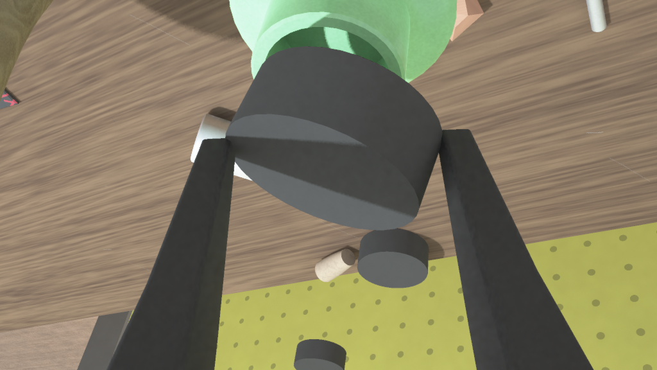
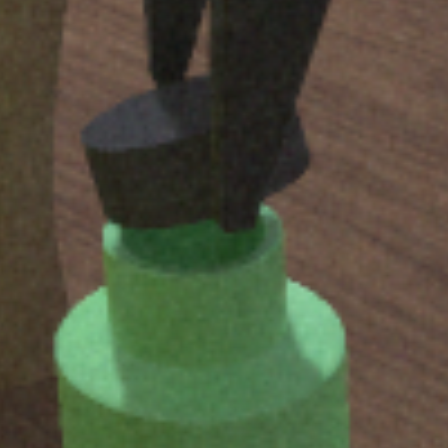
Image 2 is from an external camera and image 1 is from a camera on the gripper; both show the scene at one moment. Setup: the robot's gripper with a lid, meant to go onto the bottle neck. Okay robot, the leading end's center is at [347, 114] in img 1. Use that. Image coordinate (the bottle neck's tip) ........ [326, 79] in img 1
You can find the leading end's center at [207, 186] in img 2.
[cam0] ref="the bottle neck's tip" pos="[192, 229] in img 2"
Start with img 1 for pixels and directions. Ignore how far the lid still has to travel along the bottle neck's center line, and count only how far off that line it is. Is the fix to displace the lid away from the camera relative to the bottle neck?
Yes
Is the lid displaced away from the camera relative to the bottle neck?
No
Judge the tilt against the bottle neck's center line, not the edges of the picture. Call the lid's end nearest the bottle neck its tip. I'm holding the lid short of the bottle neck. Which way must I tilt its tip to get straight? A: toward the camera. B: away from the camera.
B
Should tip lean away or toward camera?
away
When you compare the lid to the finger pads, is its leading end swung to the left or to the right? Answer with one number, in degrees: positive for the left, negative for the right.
-23
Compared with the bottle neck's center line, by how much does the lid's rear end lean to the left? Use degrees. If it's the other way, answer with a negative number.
+12
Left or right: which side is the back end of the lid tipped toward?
Left
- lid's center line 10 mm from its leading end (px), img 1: [330, 154]
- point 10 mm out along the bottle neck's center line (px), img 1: [320, 111]
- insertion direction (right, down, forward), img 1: [0.14, -0.78, 0.61]
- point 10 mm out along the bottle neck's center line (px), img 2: [189, 183]
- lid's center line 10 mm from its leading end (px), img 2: [191, 136]
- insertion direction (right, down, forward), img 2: [0.10, 0.94, 0.34]
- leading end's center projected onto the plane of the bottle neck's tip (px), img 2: [211, 243]
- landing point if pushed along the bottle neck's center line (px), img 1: [354, 74]
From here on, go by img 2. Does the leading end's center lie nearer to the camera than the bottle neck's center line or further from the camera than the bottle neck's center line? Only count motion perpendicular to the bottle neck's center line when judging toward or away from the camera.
nearer
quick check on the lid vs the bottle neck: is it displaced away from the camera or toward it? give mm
toward the camera, 5 mm
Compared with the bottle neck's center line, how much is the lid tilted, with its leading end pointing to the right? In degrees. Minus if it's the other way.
+13
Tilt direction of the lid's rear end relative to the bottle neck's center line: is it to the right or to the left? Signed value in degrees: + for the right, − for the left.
-13
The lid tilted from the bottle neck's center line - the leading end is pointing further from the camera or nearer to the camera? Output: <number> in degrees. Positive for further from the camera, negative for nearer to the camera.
-11
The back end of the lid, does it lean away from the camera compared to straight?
Yes
